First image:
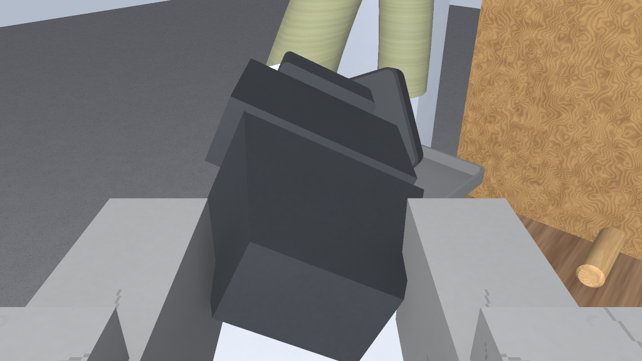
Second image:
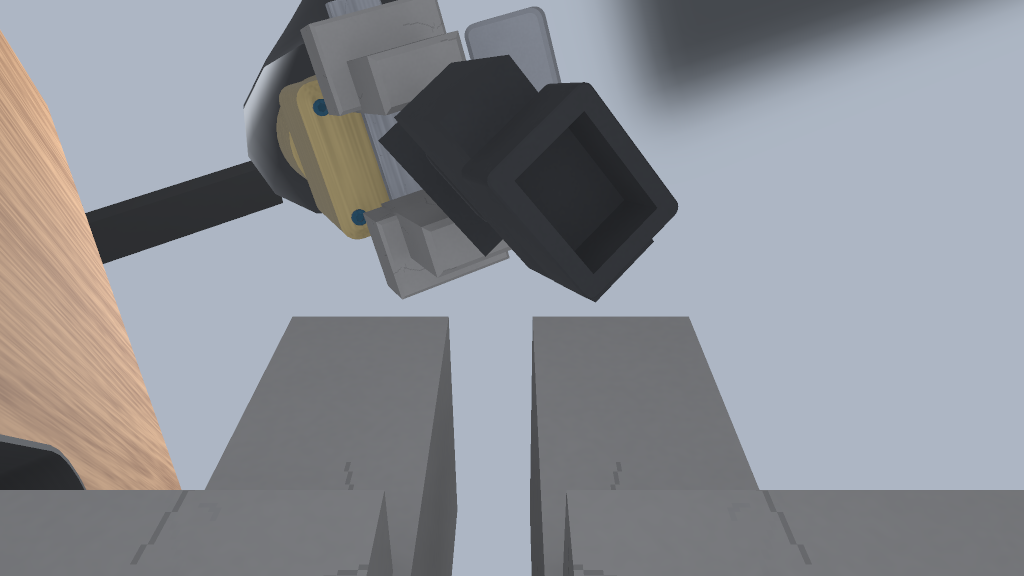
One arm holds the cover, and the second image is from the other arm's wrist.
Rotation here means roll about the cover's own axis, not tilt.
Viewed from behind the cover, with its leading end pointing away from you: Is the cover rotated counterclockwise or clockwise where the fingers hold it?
Clockwise
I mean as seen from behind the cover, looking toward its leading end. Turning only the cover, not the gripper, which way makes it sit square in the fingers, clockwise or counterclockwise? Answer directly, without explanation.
Counterclockwise
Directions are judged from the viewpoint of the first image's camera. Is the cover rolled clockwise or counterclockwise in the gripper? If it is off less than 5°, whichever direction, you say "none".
Clockwise
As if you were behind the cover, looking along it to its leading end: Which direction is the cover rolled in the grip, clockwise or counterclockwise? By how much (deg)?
25.4° clockwise
